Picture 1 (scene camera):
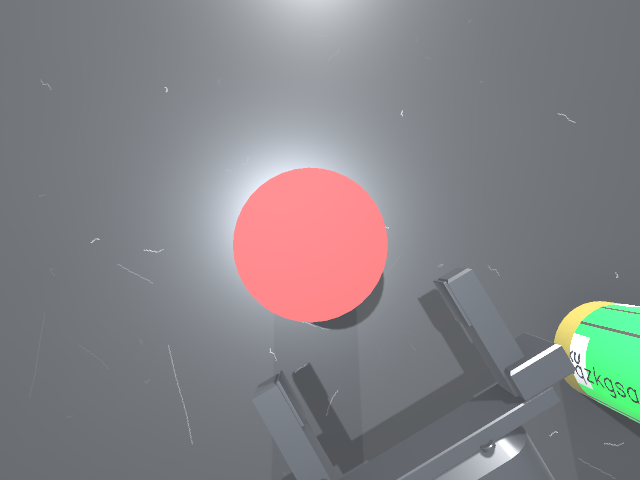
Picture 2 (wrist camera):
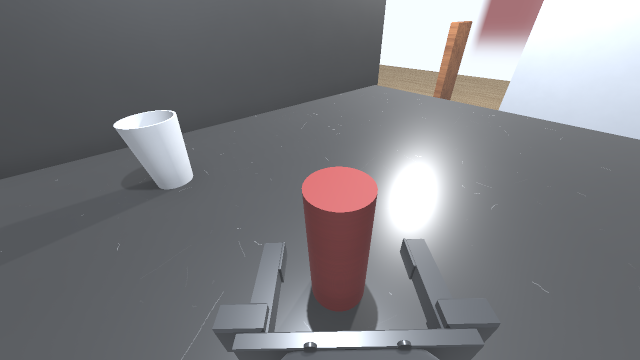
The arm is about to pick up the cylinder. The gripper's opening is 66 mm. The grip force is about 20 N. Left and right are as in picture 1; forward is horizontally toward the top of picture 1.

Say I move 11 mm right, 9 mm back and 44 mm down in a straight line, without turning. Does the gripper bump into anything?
No
